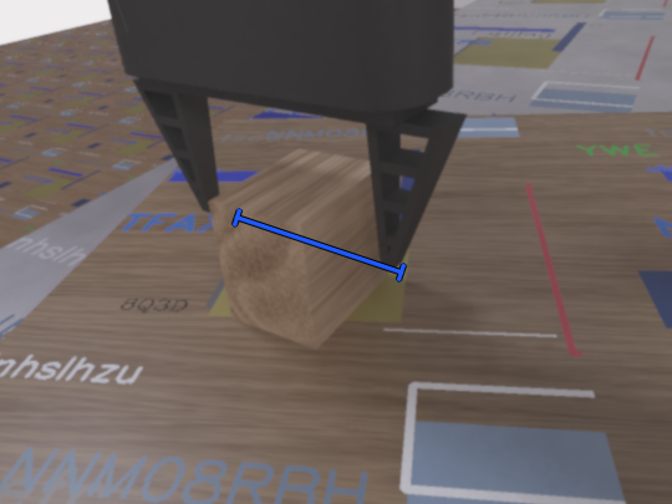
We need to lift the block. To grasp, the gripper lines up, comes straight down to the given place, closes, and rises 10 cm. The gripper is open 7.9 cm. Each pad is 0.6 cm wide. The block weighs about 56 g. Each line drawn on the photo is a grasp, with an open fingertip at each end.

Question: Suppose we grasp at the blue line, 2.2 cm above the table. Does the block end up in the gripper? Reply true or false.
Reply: true
